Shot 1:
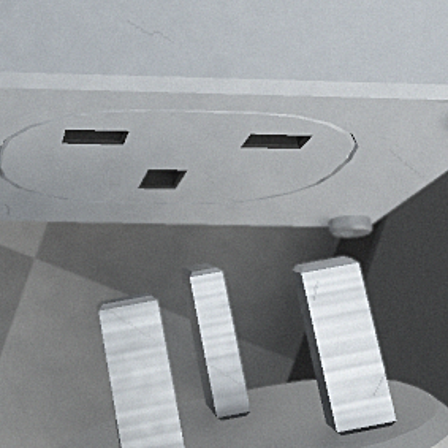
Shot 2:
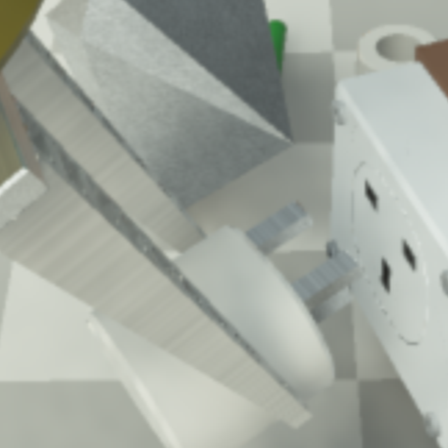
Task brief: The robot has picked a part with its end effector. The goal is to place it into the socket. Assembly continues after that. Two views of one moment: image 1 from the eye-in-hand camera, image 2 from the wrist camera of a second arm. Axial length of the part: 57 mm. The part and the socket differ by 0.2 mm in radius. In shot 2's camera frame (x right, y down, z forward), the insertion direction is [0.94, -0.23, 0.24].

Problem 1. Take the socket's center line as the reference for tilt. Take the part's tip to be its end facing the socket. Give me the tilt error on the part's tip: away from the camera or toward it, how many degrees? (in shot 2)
Toward the camera, 4°
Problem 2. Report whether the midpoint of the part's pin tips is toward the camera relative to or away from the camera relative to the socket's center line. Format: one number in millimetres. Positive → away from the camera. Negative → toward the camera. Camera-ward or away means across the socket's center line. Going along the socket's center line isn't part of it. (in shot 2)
-5.0
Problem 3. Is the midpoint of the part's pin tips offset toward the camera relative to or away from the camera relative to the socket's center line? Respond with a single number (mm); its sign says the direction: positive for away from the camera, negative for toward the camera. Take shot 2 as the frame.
-5.0
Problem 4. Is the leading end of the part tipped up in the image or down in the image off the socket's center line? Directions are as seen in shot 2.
up
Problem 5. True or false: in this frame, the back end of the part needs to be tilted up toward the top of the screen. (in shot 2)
True
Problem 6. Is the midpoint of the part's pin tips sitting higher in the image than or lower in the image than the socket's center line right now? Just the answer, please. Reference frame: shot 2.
higher
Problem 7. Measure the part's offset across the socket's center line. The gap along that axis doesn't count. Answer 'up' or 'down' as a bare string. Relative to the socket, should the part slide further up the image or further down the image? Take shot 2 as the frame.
down
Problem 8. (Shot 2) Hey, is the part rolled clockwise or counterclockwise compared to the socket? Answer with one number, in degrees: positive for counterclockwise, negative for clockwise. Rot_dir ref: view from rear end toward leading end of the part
5
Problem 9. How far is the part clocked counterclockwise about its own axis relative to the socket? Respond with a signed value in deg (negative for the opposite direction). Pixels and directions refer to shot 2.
5
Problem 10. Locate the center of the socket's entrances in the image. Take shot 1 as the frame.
[172, 163]
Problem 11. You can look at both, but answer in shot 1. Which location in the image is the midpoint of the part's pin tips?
[210, 272]
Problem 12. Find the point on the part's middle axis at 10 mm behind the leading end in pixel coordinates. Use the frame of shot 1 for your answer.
[228, 364]
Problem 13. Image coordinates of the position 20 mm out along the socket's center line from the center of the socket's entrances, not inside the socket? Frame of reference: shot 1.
[183, 332]
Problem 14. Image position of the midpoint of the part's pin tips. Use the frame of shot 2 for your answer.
[339, 263]
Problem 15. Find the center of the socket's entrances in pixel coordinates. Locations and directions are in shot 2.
[387, 253]
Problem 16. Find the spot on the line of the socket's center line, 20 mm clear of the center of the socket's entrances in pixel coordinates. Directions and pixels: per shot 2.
[310, 273]
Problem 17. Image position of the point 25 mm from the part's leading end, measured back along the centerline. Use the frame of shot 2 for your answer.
[251, 320]
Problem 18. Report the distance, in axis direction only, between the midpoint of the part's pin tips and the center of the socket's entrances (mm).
14.1
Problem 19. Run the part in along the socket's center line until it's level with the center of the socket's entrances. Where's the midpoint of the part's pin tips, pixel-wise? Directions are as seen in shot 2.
[393, 248]
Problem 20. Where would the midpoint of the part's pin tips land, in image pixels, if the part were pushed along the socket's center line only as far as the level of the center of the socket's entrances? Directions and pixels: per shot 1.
[200, 153]
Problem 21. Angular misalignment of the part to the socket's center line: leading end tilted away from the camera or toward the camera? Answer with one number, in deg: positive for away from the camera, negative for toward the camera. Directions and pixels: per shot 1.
-17
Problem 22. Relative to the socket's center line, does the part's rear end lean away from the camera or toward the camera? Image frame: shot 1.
away
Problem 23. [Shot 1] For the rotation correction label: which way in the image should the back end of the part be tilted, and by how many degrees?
Left, 7°
